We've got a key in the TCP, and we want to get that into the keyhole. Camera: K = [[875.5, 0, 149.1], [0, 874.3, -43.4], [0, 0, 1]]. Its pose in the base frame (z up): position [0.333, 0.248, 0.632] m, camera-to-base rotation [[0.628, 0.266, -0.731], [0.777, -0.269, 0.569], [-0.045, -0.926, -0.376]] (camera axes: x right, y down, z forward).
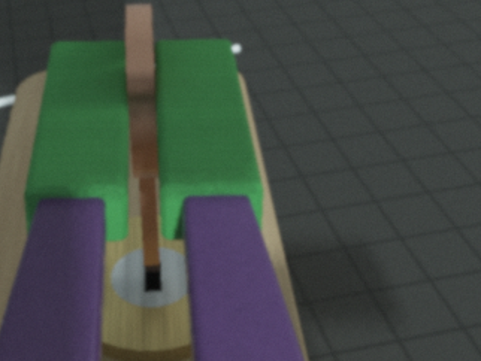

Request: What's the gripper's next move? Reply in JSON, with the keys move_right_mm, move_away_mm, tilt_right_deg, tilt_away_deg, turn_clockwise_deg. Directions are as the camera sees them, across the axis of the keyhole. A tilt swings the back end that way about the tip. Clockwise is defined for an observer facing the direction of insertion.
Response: {"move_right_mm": 0.0, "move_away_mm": -0.1, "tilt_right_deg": 0, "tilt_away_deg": 0, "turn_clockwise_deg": 0}
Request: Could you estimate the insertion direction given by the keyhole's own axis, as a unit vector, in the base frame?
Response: [0.00, 0.00, -1.00]
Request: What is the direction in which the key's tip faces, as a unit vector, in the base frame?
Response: [0.00, 0.00, -1.00]
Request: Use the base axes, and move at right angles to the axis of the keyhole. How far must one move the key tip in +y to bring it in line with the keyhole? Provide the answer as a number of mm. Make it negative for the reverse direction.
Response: 0.0
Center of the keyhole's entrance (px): (152, 276)
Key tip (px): (152, 266)
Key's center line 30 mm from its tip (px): (142, 84)
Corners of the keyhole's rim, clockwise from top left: (143, 261), (160, 260), (162, 291), (144, 292)
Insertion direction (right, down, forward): [0.05, 0.93, 0.38]
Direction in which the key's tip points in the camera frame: [0.04, 0.93, 0.37]
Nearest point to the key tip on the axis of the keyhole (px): (152, 267)
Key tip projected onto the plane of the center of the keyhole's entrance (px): (152, 275)
